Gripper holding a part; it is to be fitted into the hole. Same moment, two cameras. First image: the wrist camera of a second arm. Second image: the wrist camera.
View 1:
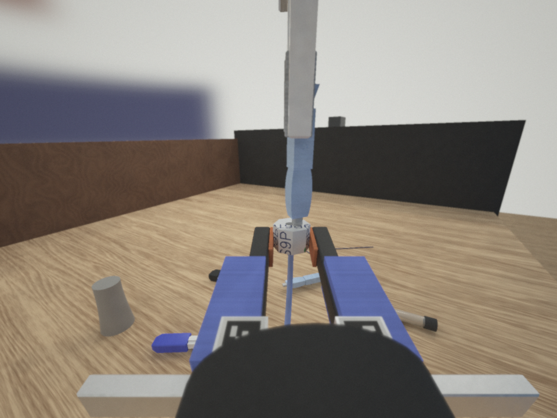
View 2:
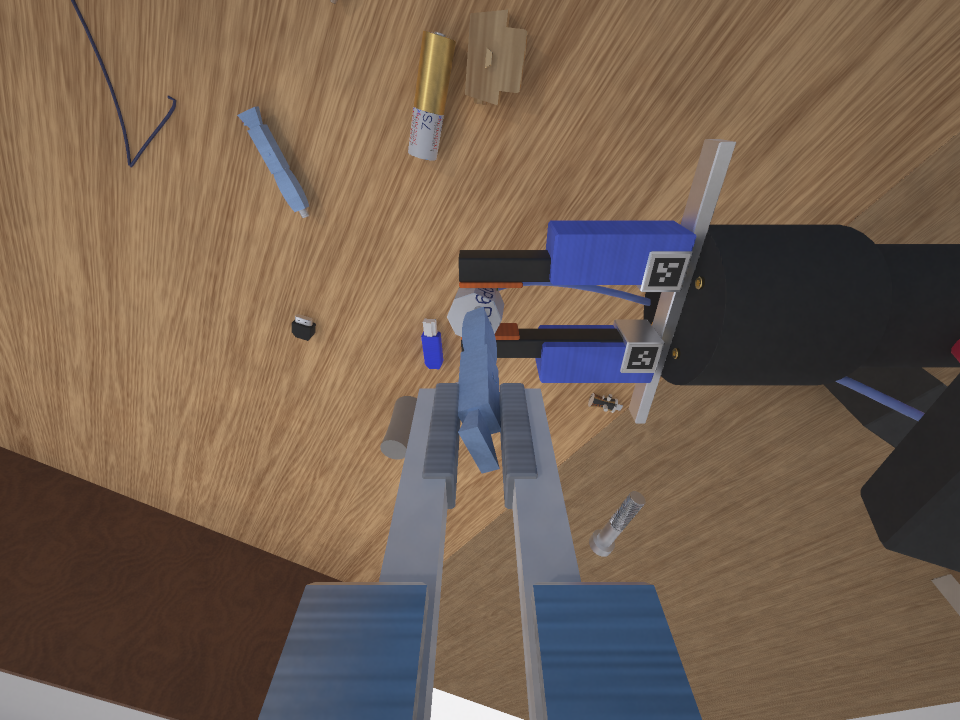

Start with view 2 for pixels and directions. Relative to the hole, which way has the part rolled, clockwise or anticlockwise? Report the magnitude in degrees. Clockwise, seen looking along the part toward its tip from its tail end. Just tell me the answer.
21° anticlockwise
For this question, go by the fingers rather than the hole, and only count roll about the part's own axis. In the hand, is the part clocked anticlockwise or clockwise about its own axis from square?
anticlockwise
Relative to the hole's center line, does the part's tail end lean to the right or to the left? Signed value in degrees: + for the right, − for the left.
7
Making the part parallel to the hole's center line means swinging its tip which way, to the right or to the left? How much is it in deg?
7° right
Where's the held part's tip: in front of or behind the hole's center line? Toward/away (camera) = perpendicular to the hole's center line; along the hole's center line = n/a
in front
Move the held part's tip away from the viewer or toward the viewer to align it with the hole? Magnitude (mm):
4 mm away
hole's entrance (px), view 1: [291, 223]
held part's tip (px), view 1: [297, 224]
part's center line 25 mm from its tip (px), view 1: [298, 186]
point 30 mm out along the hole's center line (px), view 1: [292, 177]
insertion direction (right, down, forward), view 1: [0.00, 0.95, 0.30]
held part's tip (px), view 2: [479, 312]
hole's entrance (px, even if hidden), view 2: [474, 319]
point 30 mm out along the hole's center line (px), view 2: [463, 357]
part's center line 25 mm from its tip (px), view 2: [479, 343]
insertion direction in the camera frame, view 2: [0.12, -0.55, 0.82]
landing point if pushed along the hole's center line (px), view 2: [479, 312]
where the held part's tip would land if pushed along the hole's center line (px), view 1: [297, 225]
